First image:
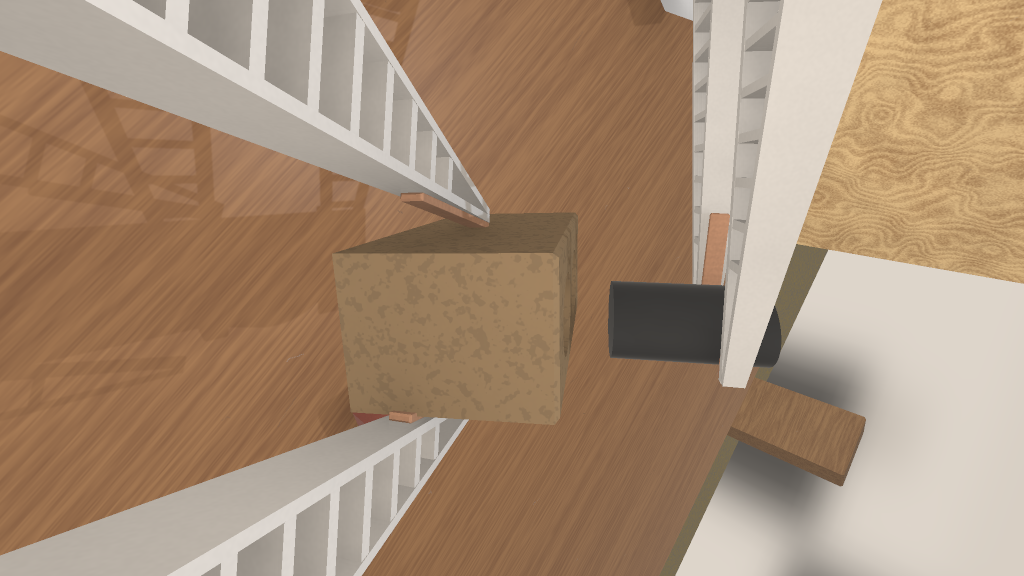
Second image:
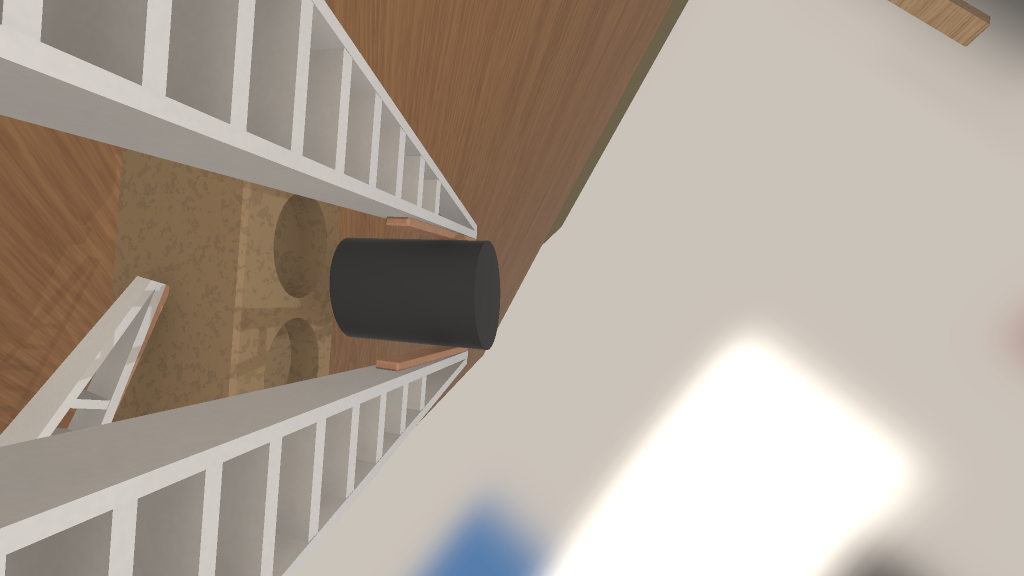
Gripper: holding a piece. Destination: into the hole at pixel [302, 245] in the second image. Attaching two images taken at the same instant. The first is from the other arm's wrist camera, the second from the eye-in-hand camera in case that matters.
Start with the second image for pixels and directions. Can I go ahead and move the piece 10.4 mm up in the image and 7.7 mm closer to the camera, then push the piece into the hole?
No. Tilt the piece's back end 2 degrees closer to the camera, pivoting on its leading end. Turn it 14 degrees clockwise, as seen from its back end. Then make that move, and push it straight in.

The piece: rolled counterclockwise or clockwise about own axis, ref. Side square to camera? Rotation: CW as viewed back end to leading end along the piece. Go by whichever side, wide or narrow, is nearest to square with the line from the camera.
Counterclockwise

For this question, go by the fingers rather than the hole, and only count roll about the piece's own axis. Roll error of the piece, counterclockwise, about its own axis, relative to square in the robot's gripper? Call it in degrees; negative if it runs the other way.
14
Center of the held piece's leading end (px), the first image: (610, 317)
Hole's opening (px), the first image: (573, 281)
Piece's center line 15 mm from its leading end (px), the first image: (667, 320)
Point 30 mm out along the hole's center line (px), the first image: (679, 282)
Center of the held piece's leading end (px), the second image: (352, 288)
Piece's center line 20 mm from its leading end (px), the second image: (418, 292)
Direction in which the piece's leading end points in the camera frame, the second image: [-0.95, -0.05, 0.30]
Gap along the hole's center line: 10.6 mm
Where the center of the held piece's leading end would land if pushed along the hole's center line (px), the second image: (320, 285)
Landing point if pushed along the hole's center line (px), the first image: (572, 317)
